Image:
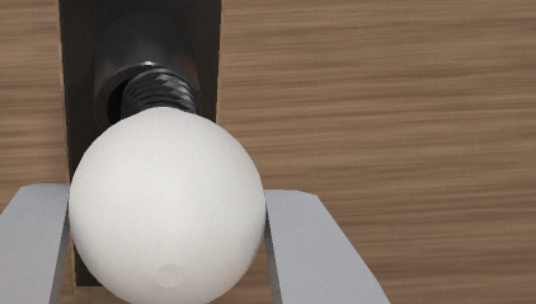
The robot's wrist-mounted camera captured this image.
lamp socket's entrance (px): (147, 109)
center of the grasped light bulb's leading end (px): (159, 99)
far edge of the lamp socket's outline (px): (149, 142)
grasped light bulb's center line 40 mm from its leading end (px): (168, 248)
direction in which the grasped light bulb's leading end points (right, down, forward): [0.05, -0.45, 0.89]
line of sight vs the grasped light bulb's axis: 31 deg
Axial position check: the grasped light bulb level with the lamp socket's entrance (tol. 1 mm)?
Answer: yes
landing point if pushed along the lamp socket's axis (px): (159, 98)
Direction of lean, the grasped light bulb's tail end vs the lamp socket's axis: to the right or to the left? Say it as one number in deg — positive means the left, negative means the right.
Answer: 0
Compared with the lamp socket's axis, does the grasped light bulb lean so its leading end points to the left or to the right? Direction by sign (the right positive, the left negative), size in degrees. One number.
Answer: 0
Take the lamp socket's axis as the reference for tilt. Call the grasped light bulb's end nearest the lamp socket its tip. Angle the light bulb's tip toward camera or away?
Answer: toward
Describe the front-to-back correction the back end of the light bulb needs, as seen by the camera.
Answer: Leaning away from the camera
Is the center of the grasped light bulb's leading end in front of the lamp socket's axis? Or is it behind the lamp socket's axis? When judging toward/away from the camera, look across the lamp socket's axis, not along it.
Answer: in front
